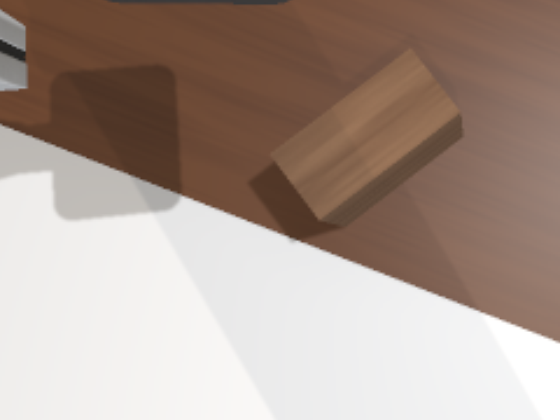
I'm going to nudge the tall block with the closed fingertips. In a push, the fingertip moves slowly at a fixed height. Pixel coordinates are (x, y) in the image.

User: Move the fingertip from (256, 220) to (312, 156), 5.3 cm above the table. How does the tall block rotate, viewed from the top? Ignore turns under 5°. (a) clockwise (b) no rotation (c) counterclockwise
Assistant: a
